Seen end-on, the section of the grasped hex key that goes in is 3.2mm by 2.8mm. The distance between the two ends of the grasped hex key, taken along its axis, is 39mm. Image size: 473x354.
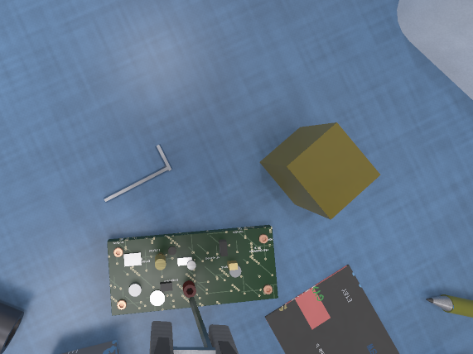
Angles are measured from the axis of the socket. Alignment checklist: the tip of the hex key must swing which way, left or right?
right
